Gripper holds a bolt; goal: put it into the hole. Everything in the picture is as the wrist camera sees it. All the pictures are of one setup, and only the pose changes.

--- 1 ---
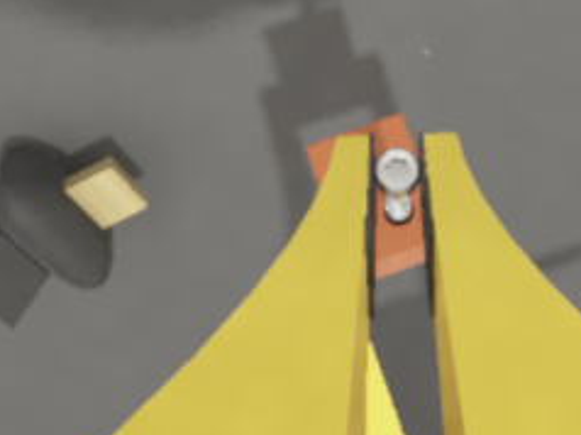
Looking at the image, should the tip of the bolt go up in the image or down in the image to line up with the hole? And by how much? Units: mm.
0.0 mm

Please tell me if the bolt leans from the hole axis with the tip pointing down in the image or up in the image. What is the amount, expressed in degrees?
0°

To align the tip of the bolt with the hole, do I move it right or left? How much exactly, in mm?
0.0 mm
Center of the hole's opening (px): [398, 210]
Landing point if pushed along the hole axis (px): [398, 210]

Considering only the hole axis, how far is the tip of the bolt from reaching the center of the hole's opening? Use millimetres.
Hard to tell from nearly end-on: probably 0 to 19 mm. A side view would settle it.

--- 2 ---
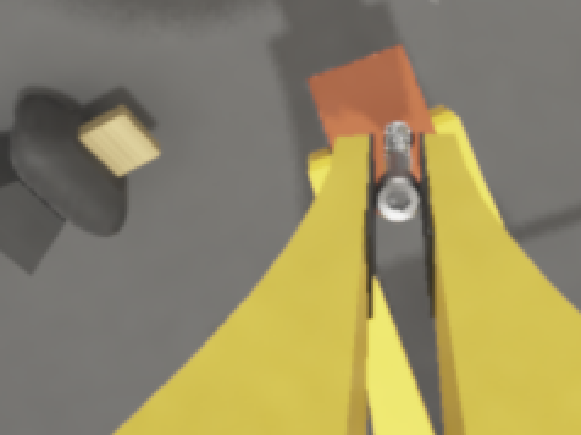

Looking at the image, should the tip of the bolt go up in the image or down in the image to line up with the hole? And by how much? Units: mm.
0.5 mm down

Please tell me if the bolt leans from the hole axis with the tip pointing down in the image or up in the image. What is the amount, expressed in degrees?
35° up

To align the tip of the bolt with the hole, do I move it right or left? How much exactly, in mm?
0.3 mm right
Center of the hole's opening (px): [399, 138]
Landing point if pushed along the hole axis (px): [397, 136]

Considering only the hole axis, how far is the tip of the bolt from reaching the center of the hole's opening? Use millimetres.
Hard to tell from nearly end-on: probably 0 to 19 mm. A side view would settle it.

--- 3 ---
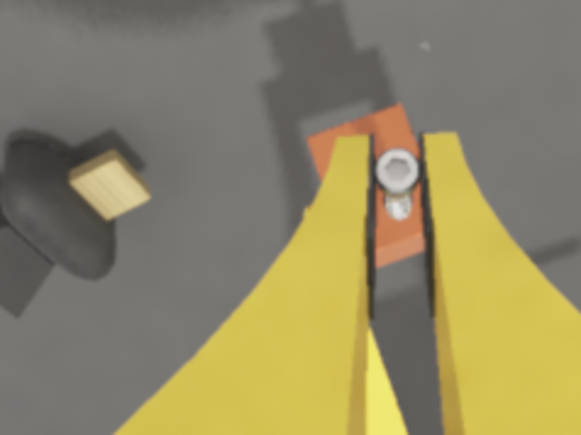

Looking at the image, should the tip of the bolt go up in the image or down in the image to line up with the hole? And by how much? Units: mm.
2.8 mm up

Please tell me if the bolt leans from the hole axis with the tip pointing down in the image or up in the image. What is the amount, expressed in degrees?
0°

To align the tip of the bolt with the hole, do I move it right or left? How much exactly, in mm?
0.1 mm left
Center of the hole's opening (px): [398, 199]
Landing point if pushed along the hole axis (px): [398, 213]

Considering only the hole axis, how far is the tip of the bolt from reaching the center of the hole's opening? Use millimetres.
Hard to tell from nearly end-on: probably 1 to 23 mm. A side view would settle it.

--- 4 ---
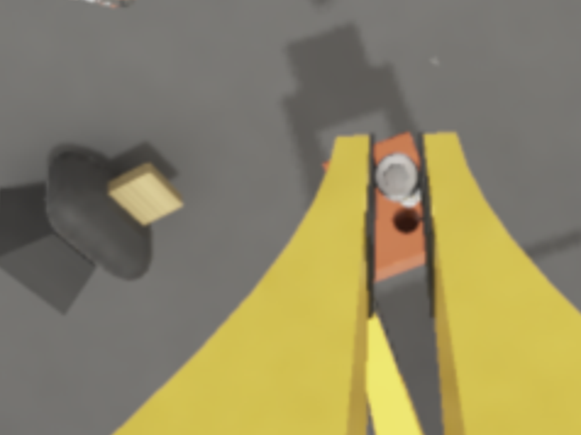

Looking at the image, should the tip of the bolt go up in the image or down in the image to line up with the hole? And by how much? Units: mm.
1.3 mm down

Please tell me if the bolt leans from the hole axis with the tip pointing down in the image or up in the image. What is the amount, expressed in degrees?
4° up

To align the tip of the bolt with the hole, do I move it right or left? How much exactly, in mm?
1.2 mm left
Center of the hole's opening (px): [406, 219]
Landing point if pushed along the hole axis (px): [411, 214]

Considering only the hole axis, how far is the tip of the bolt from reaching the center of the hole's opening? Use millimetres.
Hard to tell from nearly end-on: probably 24 to 48 mm. A side view would settle it.

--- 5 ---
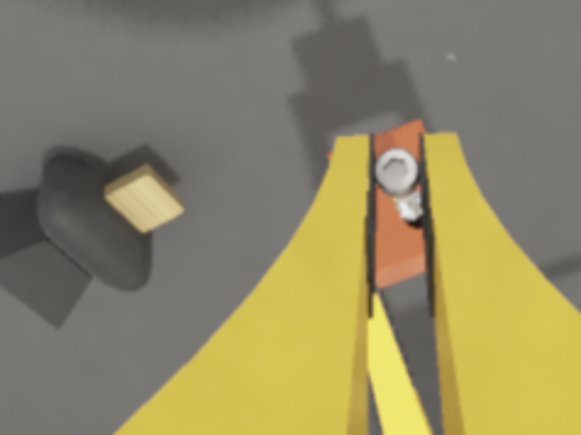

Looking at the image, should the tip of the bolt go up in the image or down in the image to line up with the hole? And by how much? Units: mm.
0.5 mm up

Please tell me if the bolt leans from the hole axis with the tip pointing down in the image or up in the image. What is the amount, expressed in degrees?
0°

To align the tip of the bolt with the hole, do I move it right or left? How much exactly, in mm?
1.0 mm right
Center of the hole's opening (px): [418, 213]
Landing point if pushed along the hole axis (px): [413, 216]

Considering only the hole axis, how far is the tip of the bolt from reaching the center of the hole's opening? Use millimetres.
Hard to tell from nearly end-on: probably 5 to 27 mm. A side view would settle it.

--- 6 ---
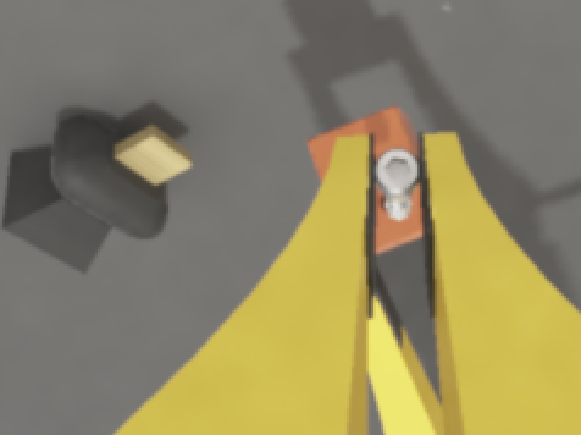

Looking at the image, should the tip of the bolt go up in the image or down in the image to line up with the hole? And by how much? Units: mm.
1.9 mm up

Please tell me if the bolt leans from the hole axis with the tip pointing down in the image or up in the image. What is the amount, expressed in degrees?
9° down

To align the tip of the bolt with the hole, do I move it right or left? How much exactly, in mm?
3.1 mm left
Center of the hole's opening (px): [393, 200]
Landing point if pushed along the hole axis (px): [408, 209]

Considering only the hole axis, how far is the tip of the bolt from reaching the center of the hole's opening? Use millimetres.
Hard to tell from nearly end-on: probably 11 to 33 mm. A side view would settle it.

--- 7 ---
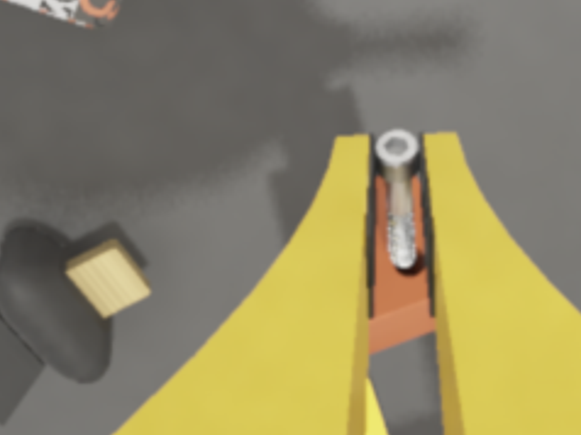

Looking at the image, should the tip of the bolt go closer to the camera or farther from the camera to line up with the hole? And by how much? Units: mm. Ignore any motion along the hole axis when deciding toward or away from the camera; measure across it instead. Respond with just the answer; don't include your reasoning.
0.1 mm closer

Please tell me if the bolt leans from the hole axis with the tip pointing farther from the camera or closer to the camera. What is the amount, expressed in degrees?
13° closer

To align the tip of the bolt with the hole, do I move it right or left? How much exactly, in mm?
1.2 mm right
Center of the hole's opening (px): [409, 261]
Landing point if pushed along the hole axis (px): [403, 260]
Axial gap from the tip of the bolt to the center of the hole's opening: 3.1 mm

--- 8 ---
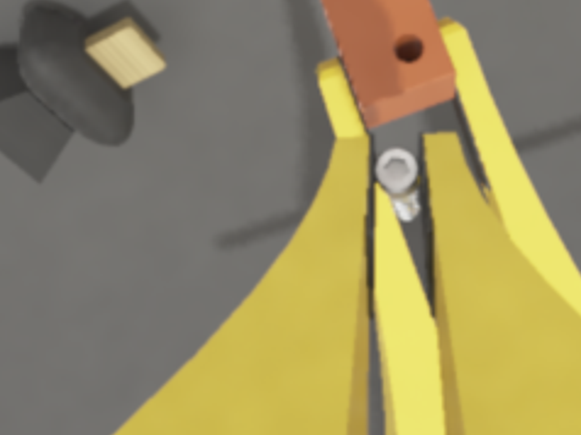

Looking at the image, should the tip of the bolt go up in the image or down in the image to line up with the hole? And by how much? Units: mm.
33.2 mm up

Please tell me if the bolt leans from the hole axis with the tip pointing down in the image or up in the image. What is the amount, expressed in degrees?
5° down

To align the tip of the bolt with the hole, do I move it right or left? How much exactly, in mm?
0.7 mm right
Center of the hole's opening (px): [408, 48]
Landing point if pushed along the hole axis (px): [406, 209]
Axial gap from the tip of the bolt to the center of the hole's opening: 1.8 mm
